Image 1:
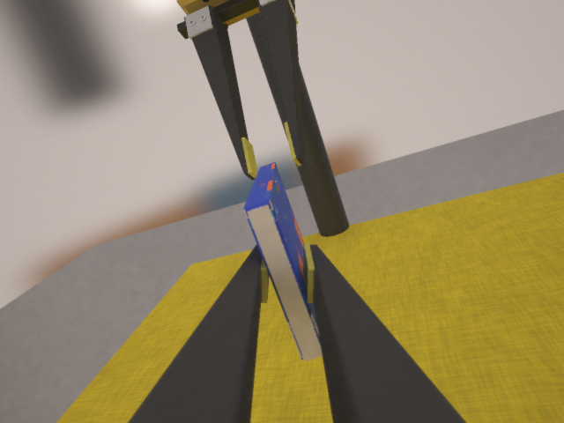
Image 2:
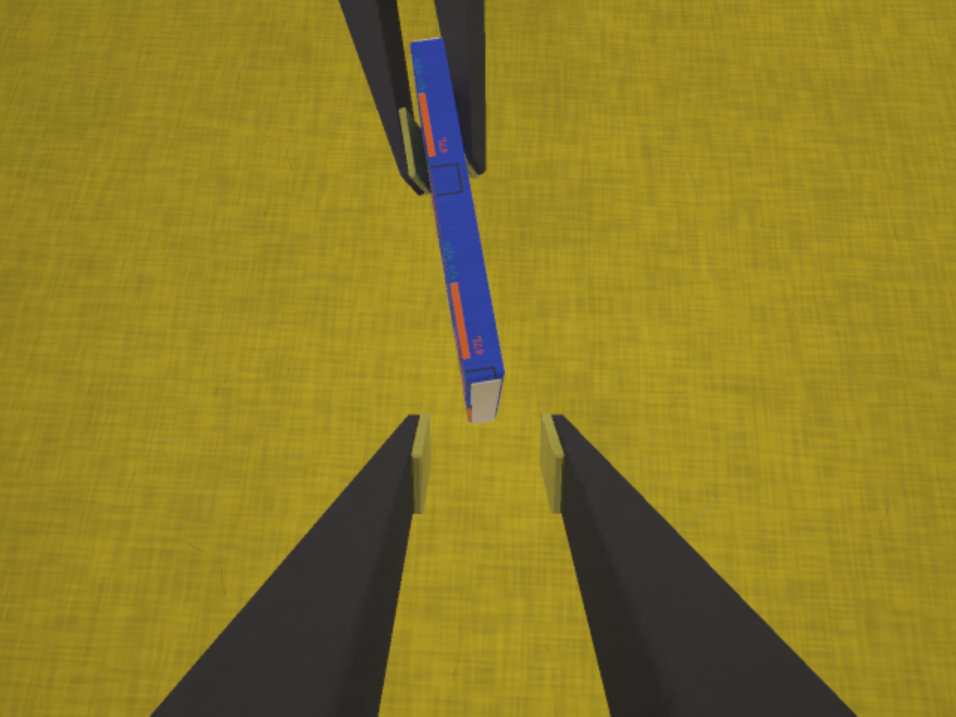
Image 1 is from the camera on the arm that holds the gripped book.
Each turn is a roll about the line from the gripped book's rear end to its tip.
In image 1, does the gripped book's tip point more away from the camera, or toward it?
Away

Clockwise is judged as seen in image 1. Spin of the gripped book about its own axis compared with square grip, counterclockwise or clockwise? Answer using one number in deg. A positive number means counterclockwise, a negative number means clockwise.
19
